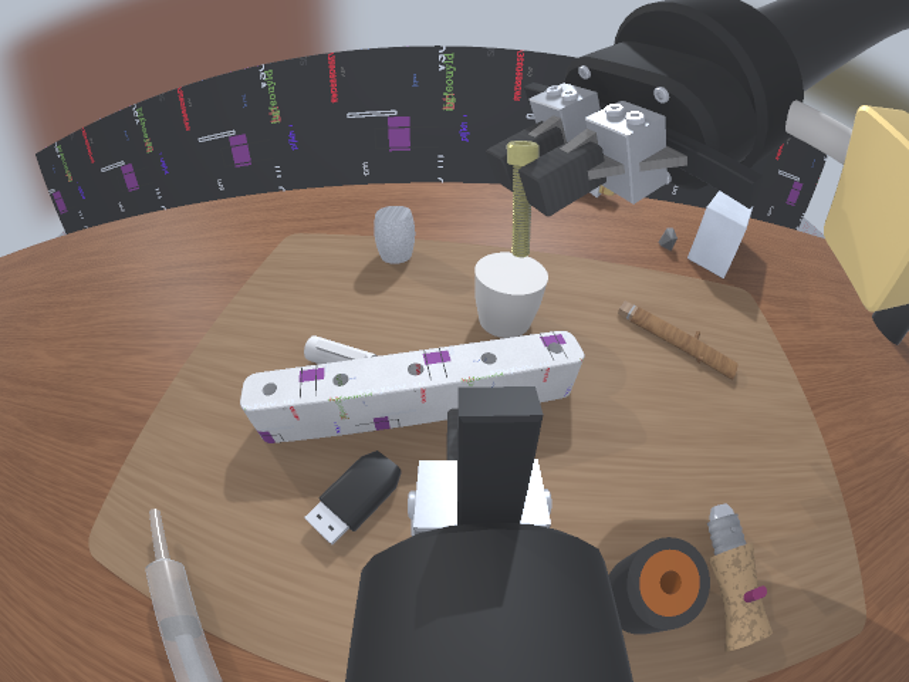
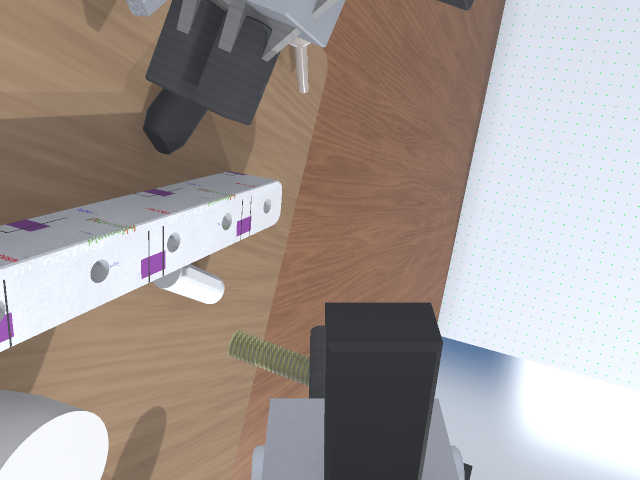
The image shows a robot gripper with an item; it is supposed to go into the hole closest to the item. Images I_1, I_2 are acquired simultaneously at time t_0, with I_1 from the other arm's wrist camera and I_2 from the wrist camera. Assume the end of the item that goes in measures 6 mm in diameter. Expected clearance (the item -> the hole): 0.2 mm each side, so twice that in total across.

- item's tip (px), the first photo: (520, 253)
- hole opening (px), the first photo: (488, 358)
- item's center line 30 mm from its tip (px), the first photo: (522, 164)
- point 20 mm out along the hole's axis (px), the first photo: (493, 320)
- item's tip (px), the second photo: (233, 342)
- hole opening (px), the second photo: (100, 271)
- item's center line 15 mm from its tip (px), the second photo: (296, 367)
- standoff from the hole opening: 46 mm
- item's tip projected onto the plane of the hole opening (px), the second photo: (76, 290)
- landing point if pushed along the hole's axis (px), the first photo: (505, 350)
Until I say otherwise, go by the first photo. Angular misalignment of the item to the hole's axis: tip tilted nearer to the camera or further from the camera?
nearer
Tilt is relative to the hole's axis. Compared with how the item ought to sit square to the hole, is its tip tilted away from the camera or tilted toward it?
Toward it
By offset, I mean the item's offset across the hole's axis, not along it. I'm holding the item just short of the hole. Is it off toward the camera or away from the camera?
It's off away from the camera.
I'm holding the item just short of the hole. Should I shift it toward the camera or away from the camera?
I should shift it toward the camera.
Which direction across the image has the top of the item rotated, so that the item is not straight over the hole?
Left
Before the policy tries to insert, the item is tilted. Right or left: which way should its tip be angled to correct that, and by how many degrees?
Left, 5.5 degrees
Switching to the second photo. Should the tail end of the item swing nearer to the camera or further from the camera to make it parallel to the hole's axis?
nearer
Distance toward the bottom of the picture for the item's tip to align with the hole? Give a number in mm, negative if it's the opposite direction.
-6
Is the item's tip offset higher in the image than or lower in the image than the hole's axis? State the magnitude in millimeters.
lower, 6 mm
